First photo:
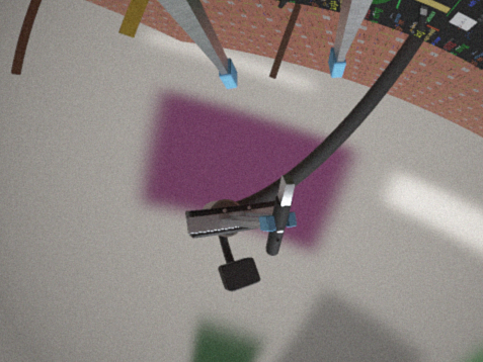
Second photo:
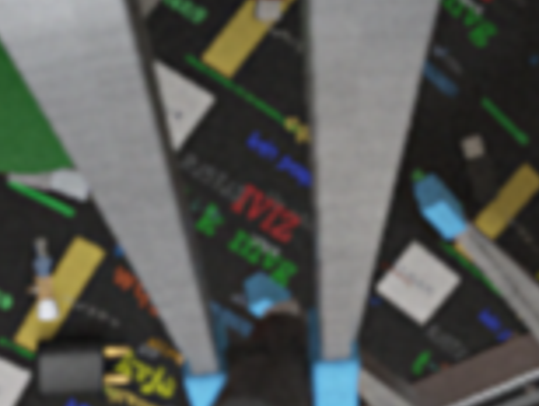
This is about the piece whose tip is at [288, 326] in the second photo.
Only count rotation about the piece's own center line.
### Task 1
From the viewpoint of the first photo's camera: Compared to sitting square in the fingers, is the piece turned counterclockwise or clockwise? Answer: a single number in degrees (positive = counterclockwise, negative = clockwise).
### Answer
-13

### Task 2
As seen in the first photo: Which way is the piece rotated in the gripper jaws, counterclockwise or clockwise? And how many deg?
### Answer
13° clockwise

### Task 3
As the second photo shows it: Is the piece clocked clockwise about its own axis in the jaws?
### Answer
No
